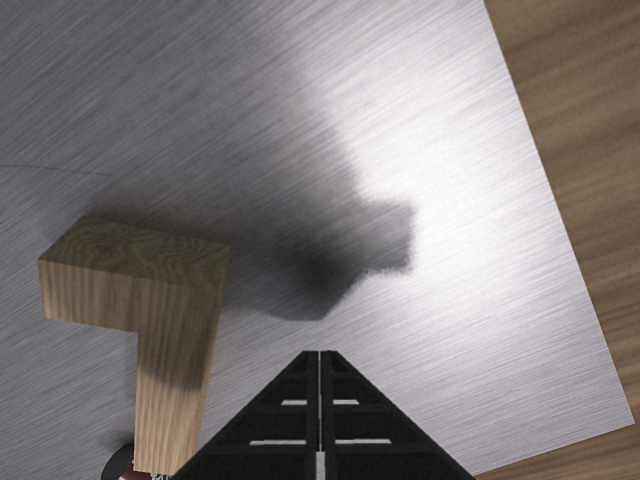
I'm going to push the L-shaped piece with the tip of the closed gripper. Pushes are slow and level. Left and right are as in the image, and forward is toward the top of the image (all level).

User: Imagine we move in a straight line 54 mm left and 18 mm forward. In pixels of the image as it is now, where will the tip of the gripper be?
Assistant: (128, 315)

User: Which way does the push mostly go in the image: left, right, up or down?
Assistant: left

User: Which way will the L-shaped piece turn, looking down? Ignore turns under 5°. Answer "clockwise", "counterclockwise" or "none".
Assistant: counterclockwise

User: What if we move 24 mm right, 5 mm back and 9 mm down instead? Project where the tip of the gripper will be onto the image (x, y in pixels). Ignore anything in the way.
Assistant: (392, 348)

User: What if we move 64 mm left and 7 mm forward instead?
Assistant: (103, 344)
